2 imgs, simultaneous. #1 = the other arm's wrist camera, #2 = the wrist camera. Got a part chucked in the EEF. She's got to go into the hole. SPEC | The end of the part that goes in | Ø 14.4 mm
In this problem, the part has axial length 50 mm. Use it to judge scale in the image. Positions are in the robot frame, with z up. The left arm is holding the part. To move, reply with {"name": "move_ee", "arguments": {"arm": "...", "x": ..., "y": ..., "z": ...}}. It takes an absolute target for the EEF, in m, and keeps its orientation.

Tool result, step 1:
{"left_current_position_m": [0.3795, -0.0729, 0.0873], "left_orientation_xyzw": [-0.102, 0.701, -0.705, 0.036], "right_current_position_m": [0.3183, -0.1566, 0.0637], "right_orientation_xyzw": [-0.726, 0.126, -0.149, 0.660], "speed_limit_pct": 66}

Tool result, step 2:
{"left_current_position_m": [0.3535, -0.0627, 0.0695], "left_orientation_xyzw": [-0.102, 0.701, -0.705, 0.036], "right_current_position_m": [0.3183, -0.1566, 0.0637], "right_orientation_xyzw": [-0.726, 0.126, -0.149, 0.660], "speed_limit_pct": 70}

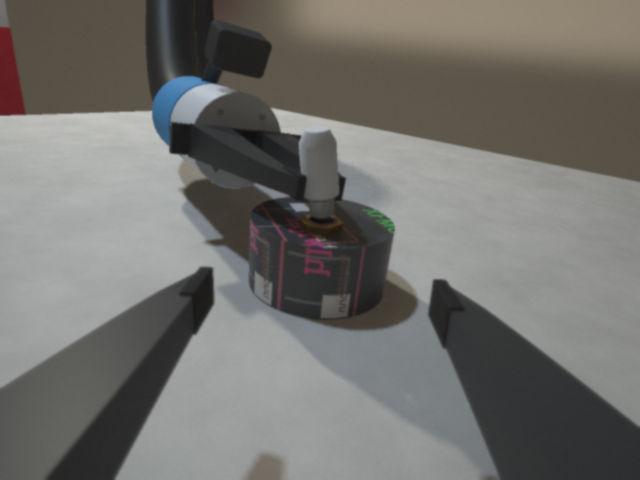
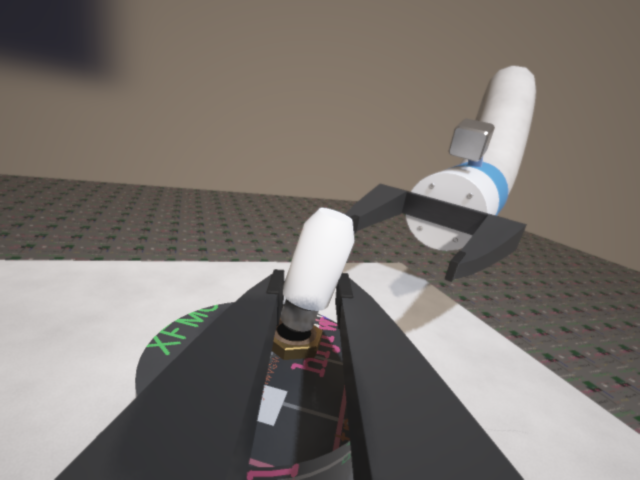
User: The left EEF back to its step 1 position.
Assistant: {"name": "move_ee", "arguments": {"arm": "left", "x": 0.3795, "y": -0.0729, "z": 0.0873}}
